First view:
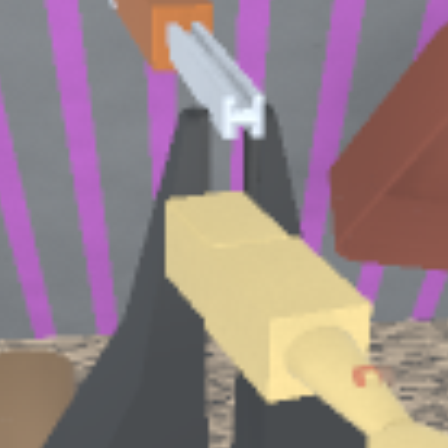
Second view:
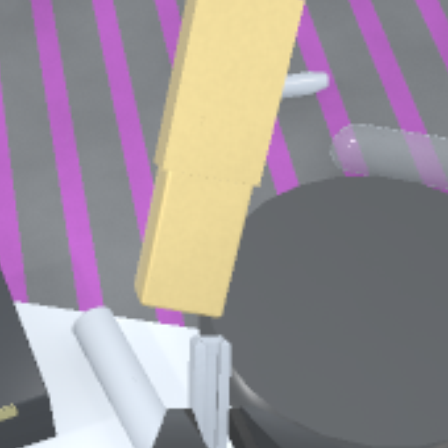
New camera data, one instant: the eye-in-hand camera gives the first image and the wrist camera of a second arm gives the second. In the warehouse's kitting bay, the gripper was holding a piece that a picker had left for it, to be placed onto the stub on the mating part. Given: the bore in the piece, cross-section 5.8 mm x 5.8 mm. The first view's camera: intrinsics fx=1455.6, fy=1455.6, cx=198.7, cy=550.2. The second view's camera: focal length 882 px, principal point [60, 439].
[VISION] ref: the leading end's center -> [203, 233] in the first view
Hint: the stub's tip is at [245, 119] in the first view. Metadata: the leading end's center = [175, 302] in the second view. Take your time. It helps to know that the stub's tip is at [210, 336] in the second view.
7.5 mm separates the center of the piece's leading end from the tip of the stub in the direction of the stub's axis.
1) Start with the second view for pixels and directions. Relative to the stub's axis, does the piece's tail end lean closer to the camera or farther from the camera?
closer
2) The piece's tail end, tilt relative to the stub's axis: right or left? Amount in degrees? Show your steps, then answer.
Leading end at [175, 302]
30 mm back along its center line: [228, 63]
If it were straight, that would be at [180, 60]
The difference has a component of 48.4 px right
At about 8.26 px/mm, that's 48.4 / 8.26 = 5.9 mm
Its tail end leans asin(5.9 / 30) = 11° that way, so its leading end points left
So: 11° right
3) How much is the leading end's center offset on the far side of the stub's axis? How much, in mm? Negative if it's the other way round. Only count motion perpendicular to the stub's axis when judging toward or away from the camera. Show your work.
The second view: leading end at [175, 302], stub at [210, 336]
The first view: leading end at [203, 233], stub at [245, 119]
Let g be the gap along the axis, d the offset away from the second view's camera, and s the offset to the right in the second view
s ≈ -4.9 mm
In the second view it looks 4.5 mm out along the axis: 0.98 g + 0.2 d = 4.5
In the first view it looks 7.8 mm out along the axis: 0.3 g - 0.66 d + 0.69 s = 7.8
Solving: g = 7.4 mm, d = -13.6 mm
So: -13.6
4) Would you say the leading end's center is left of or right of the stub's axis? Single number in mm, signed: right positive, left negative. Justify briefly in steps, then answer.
Leading end at [175, 302], stub at [210, 336]
Gap along the axis ≈ 7.5 mm
Pushed straight on, it lands at [174, 356]
Its miss has a component of 34.7 px left
Scale that way ≈ 7.03 px/mm
Offset = 34.7 / 7.03 = 4.9 mm
So: -4.9
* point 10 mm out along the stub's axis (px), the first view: [259, 138]
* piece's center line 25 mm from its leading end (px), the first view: [275, 308]
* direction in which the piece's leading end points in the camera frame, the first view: [-0.34, -0.52, 0.78]
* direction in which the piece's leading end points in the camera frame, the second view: [-0.17, 0.91, 0.37]
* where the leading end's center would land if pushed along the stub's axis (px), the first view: [194, 216]
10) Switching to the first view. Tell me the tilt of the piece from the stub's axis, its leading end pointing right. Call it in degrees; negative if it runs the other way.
-11
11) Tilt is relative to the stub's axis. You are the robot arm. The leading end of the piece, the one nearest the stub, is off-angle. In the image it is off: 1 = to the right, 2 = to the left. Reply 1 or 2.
2
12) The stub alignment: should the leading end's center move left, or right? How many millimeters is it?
6.8 mm right
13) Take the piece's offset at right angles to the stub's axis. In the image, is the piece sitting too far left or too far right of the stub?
Left
